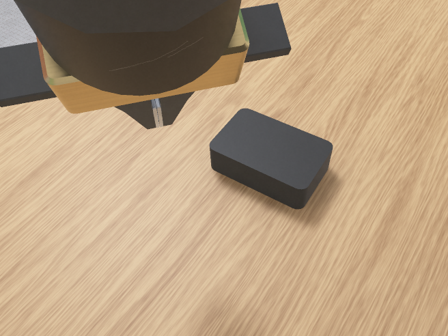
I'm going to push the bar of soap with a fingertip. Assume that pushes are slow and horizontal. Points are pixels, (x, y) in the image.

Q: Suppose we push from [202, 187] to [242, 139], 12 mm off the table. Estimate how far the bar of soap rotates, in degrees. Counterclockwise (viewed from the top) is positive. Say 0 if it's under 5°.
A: -36
